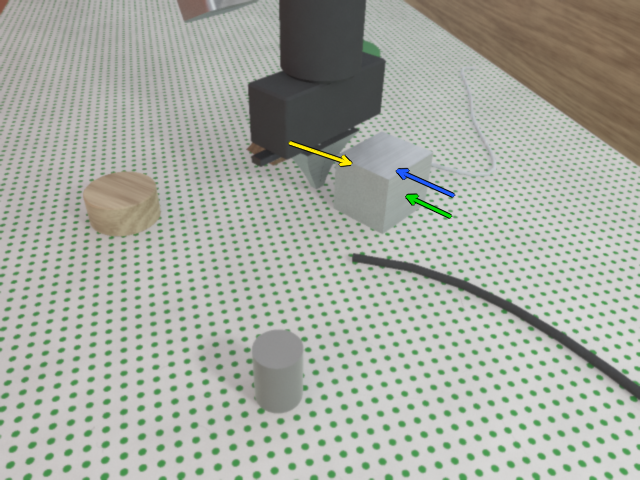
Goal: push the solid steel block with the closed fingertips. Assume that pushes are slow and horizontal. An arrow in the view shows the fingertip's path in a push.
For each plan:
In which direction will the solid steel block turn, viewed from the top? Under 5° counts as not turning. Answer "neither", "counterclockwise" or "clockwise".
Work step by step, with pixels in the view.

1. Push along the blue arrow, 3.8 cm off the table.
Center of mass: [382, 181]
Path: [452, 195] to [398, 170]
The line of the push goes through the center of mass.
That leaves almost no lever to turn it.
Answer: neither
